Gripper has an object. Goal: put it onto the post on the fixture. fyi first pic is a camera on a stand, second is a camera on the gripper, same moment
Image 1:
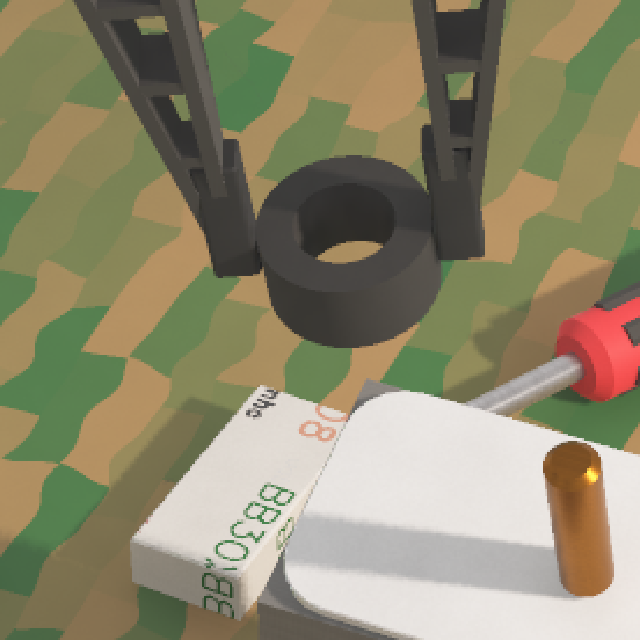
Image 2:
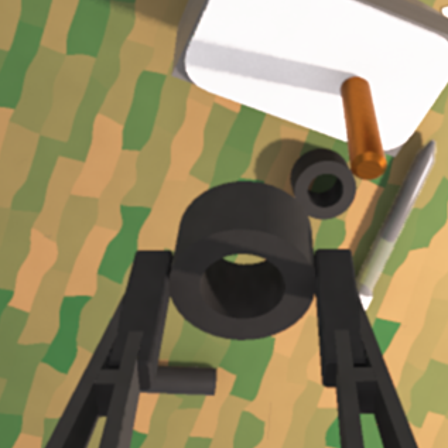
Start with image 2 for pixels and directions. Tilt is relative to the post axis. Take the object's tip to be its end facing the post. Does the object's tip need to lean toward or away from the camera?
It needs to lean toward the camera.
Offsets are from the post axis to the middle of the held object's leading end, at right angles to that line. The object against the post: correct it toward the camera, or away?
away
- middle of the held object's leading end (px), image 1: (355, 280)
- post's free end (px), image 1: (571, 461)
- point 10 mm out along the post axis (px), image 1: (566, 430)
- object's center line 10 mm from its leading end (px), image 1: (347, 242)
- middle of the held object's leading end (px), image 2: (245, 234)
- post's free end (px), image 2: (369, 170)
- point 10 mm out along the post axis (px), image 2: (373, 195)
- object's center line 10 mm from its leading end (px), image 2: (243, 268)
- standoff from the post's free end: 38.1 mm
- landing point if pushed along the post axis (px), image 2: (252, 126)
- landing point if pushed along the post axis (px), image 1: (383, 402)
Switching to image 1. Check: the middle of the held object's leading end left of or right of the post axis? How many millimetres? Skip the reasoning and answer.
left, 30.7 mm
